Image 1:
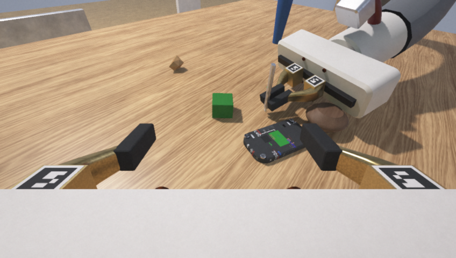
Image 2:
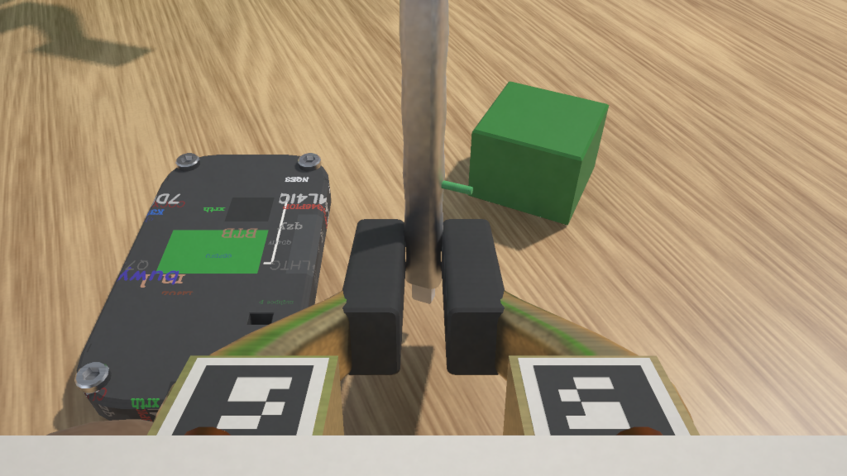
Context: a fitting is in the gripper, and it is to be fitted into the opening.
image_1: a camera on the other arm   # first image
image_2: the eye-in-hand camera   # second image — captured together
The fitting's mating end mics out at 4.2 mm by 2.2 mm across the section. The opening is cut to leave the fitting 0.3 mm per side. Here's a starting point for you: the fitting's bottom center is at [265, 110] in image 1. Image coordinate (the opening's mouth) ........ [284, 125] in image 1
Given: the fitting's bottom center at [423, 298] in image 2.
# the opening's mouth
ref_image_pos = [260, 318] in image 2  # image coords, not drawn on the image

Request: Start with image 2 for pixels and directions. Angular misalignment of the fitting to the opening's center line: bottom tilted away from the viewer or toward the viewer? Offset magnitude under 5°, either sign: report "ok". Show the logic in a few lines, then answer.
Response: Bottom at [423, 298]
50 mm back along its center line: [423, 76]
If it were straight, that would be at [423, 83]
The difference has a component of 8.3 px away from the viewer
At about 3.54 px/mm, that's 8.3 / 3.54 = 2.3 mm
Its top leans asin(2.3 / 50) = 3° that way, so its bottom points toward the viewer
Final answer: ok
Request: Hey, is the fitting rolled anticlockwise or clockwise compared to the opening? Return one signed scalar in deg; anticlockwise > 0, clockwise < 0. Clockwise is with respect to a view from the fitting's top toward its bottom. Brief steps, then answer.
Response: Across its bottom, its midline runs from [415, 296] to [431, 301]
Matched to the opening, that would run from [414, 298] to [432, 298]
So it's rolled about 22° clockwise
Final answer: -22
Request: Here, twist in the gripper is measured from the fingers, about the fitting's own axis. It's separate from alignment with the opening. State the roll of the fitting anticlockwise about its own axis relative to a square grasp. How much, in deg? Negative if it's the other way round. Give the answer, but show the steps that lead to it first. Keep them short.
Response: Across its bottom, its midline runs from [415, 296] to [431, 301]
Square in the fingers, that would run from [414, 298] to [432, 298]
So it's rolled about 22° clockwise
Final answer: -22
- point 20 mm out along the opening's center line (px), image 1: [288, 112]
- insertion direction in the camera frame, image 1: [-0.05, 0.73, 0.68]
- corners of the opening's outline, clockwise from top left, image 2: [249, 313], [273, 313], [270, 324], [246, 324]
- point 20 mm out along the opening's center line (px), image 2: [240, 248]
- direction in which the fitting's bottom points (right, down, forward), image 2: [0.00, 0.75, 0.66]
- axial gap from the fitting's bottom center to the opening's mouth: 0.6 mm
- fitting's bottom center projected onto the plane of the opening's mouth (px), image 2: [423, 300]
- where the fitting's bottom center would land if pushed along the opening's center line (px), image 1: [265, 111]
